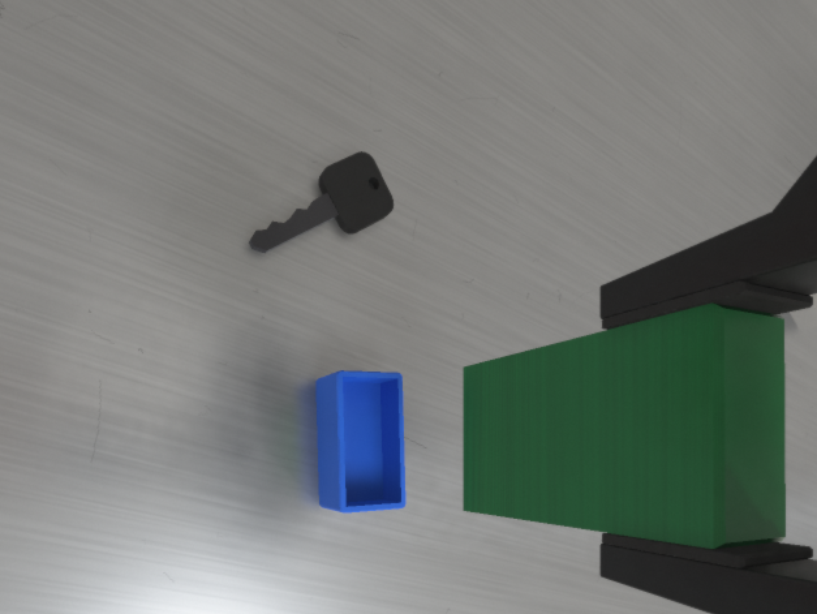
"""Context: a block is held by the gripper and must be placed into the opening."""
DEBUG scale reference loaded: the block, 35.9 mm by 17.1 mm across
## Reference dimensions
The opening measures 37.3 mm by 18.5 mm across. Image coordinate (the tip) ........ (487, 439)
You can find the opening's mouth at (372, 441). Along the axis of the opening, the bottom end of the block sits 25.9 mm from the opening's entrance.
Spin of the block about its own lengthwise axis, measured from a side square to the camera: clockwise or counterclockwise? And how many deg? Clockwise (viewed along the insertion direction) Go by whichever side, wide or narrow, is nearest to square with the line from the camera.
3 degrees clockwise
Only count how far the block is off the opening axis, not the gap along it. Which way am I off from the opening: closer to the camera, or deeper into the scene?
Deeper into the scene.
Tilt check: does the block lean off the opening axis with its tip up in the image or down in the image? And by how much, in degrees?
0 degrees
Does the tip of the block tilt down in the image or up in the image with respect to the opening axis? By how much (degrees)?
0 degrees
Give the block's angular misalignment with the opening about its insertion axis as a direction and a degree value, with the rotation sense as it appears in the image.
clockwise 2 deg
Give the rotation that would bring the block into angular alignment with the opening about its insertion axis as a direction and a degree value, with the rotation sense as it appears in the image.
anticlockwise 2 deg
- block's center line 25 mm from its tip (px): (572, 435)
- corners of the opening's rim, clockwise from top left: (342, 376), (398, 378), (401, 502), (346, 506)
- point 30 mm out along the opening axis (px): (435, 437)
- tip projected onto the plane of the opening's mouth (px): (427, 441)
